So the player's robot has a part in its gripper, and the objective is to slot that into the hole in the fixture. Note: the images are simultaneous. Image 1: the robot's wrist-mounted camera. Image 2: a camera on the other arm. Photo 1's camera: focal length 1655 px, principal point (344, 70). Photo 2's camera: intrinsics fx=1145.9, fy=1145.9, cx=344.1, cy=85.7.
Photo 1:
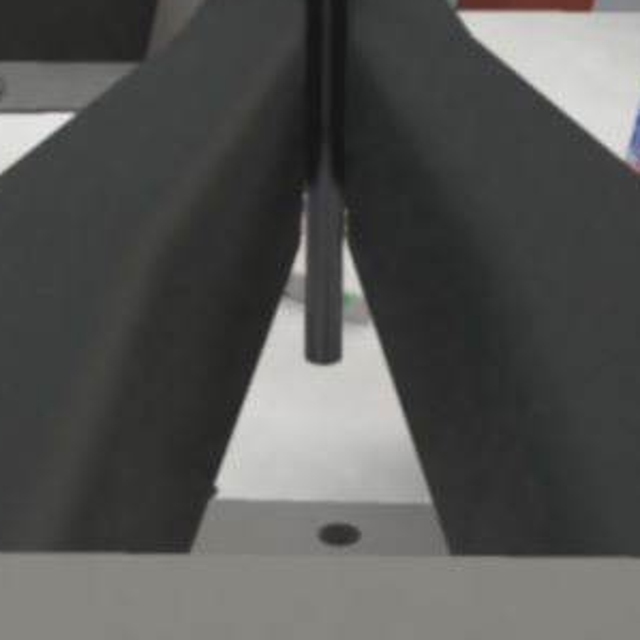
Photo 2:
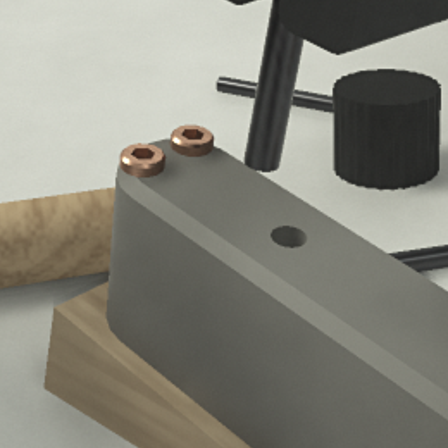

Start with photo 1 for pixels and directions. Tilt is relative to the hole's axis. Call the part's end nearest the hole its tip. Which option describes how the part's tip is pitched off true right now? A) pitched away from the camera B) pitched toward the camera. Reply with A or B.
A

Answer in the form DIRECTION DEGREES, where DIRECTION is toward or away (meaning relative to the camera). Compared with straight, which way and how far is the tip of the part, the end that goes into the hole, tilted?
away 3.7

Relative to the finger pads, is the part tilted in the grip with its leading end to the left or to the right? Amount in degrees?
Right, 0.1 degrees

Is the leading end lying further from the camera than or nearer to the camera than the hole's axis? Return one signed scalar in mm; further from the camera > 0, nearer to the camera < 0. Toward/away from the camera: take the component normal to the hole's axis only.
9.6

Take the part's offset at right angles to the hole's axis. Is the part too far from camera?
Yes

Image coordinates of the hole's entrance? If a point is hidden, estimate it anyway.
(338, 534)

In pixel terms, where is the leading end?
(323, 356)

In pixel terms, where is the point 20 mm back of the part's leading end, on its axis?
(325, 182)

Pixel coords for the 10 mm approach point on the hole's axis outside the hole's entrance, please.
(340, 446)

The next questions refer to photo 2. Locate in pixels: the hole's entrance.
(288, 236)

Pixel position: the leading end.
(261, 162)

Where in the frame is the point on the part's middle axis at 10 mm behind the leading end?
(276, 83)

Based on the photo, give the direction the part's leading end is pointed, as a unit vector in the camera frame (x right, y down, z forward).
[-0.19, 0.89, 0.41]

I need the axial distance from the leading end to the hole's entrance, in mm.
15.5 mm

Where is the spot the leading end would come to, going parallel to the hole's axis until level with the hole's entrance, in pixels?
(246, 273)

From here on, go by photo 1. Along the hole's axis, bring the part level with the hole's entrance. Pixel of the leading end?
(321, 489)
